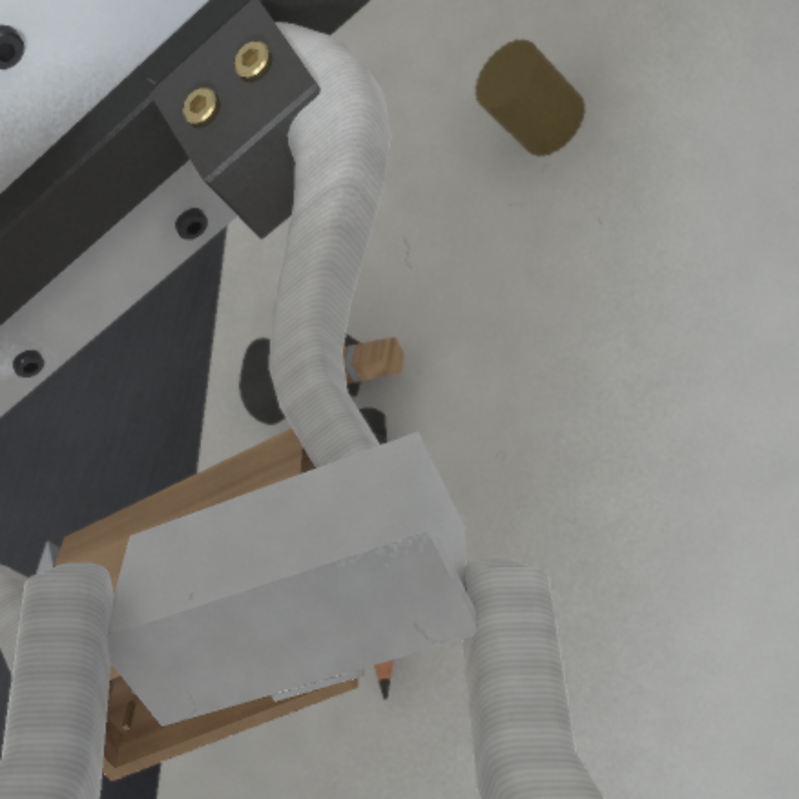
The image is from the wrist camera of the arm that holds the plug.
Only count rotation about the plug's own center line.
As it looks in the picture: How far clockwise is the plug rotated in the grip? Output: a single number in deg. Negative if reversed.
-26
